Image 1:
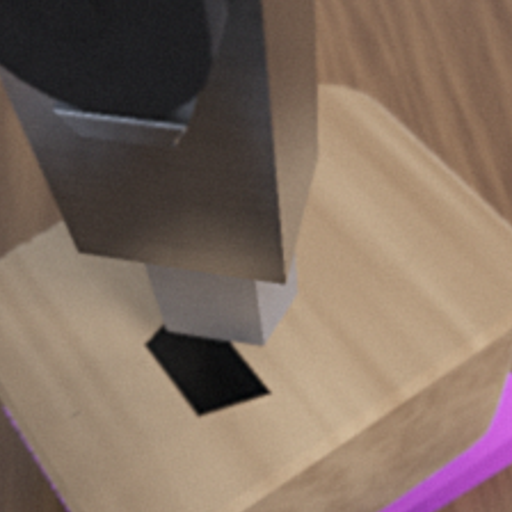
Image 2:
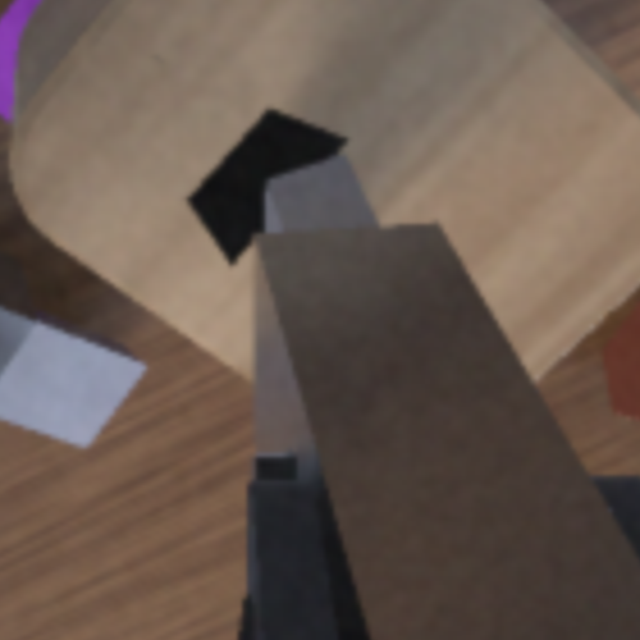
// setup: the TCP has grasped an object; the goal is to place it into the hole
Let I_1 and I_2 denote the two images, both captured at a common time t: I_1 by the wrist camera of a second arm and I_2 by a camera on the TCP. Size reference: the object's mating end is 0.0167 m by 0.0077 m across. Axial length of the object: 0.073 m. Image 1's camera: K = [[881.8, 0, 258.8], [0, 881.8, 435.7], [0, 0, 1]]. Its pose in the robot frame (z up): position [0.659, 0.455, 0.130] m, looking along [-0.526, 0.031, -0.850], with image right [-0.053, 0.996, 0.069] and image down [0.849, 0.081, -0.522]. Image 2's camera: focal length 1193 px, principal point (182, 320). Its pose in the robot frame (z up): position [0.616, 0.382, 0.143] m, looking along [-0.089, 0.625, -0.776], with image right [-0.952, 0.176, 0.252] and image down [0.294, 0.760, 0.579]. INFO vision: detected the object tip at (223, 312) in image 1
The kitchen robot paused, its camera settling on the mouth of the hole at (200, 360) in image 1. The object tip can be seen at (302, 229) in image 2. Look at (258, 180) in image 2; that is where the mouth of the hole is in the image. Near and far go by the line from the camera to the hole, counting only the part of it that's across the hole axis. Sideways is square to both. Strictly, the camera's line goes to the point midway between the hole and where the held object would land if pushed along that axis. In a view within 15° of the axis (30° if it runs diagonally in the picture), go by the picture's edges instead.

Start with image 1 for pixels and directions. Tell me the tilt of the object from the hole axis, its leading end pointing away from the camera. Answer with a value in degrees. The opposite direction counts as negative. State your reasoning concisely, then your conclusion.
Leading end at (223, 312)
30 mm back along its center line: (185, 135)
If it were straight, that would be at (177, 128)
The difference has a component of 9.2 px closer to the camera
At about 8.44 px/mm, that's 9.2 / 8.44 = 1.1 mm
Its back end leans asin(1.1 / 30) = 2° that way, so its leading end points farther from the camera
So: 2
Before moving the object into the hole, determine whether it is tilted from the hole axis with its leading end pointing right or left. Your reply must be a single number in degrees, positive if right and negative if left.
-1
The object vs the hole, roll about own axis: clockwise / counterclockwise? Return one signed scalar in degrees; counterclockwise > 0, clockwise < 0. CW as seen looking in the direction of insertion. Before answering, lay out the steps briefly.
Across its leading end, its midline runs from (162, 302) to (285, 322)
Matched to the hole, that would run from (189, 269) to (259, 358)
So it's rolled about 43° counterclockwise
So: 43
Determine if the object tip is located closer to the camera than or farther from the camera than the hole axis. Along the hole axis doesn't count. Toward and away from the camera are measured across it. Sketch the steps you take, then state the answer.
Image 1: leading end at (223, 312), hole at (200, 360)
Image 2: leading end at (302, 229), hole at (258, 180)
Let g be the gap along the axis, d the offset away from image 1's camera, and s the offset to the right in image 1
s ≈ 4.2 mm
In image 1 it looks 4.7 mm out along the axis: 0.52 g + 0.85 d - 0.03 s = 4.7
In image 2 it looks 2.1 mm across the axis (right is positive): 0.99 d + 0.12 s = 2.1
Solving: g = 6.6 mm, d = 1.6 mm
So: Farther
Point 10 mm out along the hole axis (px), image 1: (187, 317)
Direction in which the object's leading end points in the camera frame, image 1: [0.07, 0.39, 0.92]
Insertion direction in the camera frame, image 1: [0.10, 0.42, 0.90]
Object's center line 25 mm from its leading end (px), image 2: (351, 363)
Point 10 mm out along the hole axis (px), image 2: (274, 219)
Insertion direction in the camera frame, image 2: [-0.10, -0.48, 0.87]
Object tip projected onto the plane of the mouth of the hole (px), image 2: (290, 204)
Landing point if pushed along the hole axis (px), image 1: (230, 341)
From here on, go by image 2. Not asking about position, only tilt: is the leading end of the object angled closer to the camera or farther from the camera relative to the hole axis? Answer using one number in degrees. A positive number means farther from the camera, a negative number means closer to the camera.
-1
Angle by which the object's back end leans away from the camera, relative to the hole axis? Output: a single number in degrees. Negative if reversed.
1
